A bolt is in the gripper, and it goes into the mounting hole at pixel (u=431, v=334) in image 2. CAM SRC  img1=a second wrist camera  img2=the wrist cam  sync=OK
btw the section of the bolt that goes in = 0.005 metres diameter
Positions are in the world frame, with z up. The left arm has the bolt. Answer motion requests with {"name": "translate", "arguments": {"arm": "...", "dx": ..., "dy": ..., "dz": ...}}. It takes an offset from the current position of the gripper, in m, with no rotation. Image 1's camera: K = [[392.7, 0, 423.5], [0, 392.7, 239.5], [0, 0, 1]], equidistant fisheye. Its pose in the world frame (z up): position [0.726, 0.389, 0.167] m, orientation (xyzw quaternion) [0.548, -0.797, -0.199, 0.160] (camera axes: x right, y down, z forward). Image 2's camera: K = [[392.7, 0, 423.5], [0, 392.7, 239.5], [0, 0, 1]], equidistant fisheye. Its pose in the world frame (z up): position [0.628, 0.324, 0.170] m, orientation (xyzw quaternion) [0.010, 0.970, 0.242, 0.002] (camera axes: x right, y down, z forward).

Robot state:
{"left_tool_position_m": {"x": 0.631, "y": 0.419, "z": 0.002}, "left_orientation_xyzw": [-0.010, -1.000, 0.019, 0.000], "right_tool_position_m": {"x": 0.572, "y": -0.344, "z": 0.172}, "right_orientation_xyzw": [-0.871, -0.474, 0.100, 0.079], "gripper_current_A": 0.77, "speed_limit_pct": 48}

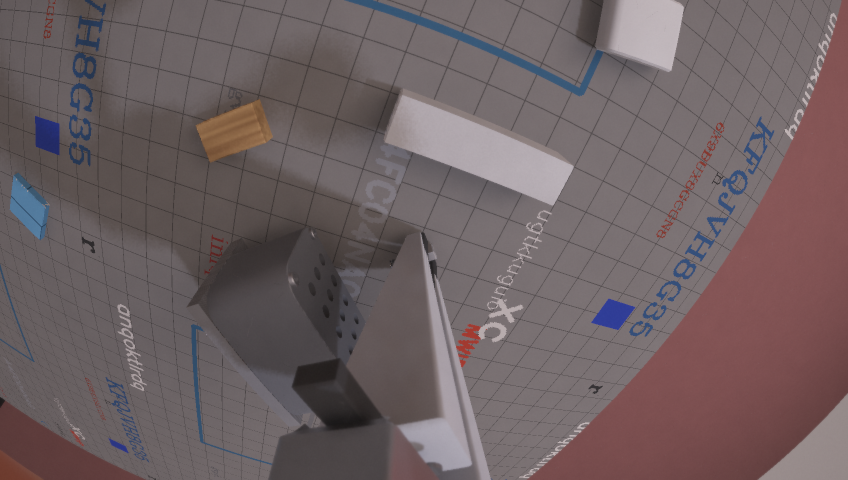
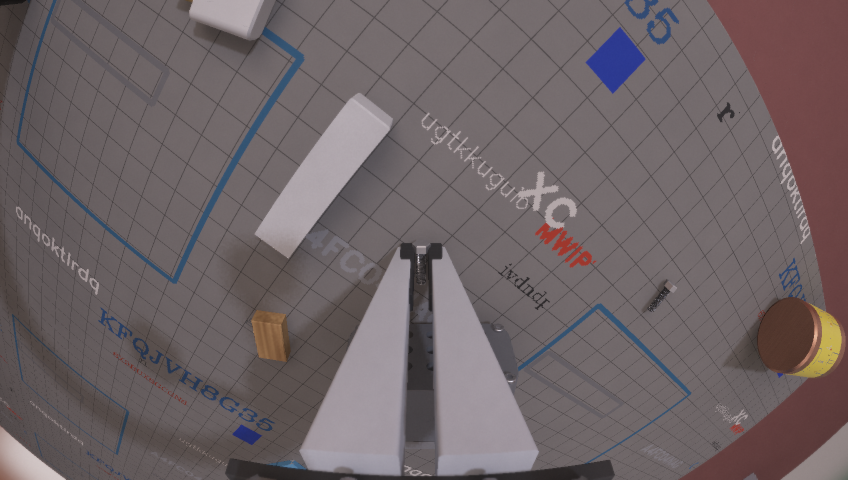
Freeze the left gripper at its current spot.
{"name": "translate", "arguments": {"arm": "left", "dx": 0.000, "dy": 0.000, "dz": 0.000}}

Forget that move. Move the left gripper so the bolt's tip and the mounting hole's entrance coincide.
{"name": "translate", "arguments": {"arm": "left", "dx": -0.005, "dy": 0.026, "dz": 0.010}}
